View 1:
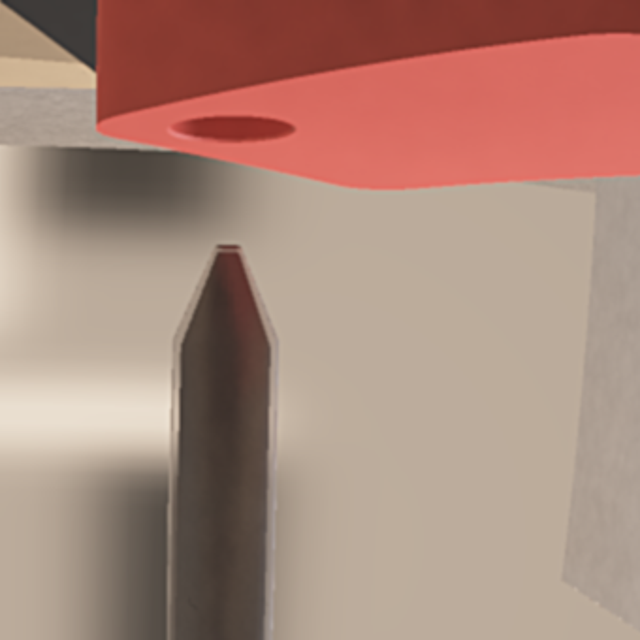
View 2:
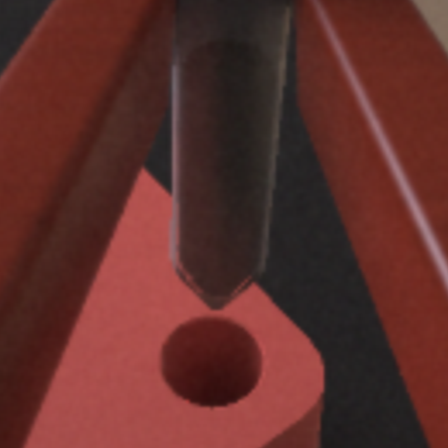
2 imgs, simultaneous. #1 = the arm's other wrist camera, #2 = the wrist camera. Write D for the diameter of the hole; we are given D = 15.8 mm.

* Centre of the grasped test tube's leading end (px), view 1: (228, 246)
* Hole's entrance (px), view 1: (231, 129)
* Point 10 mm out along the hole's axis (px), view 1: (231, 205)
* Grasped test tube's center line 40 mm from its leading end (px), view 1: (221, 559)
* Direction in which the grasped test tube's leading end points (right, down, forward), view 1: [0.02, -1.00, -0.08]
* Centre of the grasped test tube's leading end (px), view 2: (216, 300)
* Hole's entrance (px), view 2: (212, 360)
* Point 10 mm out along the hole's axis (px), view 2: (212, 320)
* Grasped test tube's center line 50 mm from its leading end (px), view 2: (228, 78)
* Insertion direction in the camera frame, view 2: [0.00, 0.80, 0.61]
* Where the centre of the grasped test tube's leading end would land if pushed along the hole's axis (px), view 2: (215, 362)
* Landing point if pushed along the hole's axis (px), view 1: (227, 129)
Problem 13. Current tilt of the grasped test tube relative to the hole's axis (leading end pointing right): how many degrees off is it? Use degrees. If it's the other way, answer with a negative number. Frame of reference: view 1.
1.8
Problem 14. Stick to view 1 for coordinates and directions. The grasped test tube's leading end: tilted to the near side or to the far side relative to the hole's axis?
Far side
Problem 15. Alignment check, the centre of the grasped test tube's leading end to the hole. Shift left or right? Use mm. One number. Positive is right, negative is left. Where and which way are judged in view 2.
-0.5
